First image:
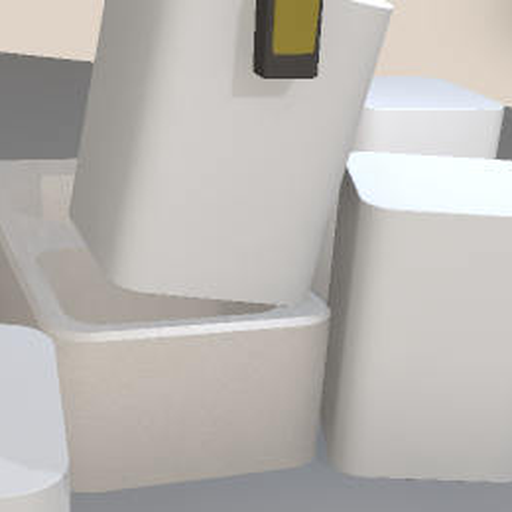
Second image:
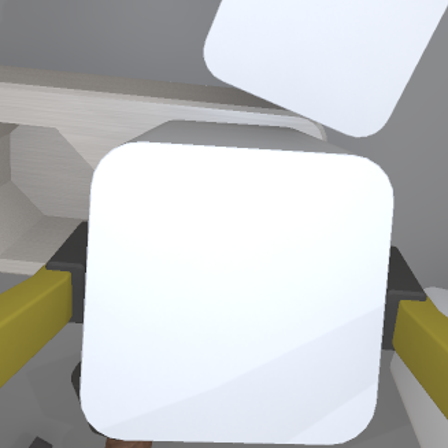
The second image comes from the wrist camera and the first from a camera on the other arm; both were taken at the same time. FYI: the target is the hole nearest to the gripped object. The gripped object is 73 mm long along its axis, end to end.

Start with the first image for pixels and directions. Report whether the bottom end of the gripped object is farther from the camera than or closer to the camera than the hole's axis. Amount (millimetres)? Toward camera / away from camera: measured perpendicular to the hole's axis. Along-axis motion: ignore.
Farther, 2.1 mm
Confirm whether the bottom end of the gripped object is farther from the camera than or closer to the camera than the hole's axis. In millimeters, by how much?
Farther, 2.1 mm
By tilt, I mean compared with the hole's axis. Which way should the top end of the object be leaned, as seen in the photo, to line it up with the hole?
Left
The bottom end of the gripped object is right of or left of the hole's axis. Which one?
Right
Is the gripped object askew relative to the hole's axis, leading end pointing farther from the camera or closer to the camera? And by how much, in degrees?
Farther, 1°
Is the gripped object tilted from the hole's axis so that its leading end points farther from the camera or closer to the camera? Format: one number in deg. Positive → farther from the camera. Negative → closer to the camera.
1
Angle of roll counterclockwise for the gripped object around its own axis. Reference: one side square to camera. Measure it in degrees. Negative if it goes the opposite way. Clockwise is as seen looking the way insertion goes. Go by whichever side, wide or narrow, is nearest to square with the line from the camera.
23
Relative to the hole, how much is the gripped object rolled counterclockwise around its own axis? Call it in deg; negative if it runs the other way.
1
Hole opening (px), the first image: (153, 279)
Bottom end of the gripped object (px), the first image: (185, 255)
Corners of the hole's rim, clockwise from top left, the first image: (30, 250), (219, 241), (288, 311), (71, 327)
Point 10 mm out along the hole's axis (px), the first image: (154, 243)
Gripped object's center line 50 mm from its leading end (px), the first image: (229, 64)
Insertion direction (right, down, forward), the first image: [-0.07, 0.86, 0.50]
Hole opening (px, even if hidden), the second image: (224, 215)
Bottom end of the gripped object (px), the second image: (226, 201)
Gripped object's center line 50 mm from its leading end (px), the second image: (232, 252)
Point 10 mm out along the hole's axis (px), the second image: (223, 228)
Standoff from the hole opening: 6.2 mm
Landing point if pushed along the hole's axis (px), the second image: (227, 194)
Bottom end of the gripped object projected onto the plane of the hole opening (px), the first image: (184, 278)
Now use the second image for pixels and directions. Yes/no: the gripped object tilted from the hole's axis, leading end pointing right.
No
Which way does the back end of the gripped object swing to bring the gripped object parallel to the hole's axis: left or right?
Left
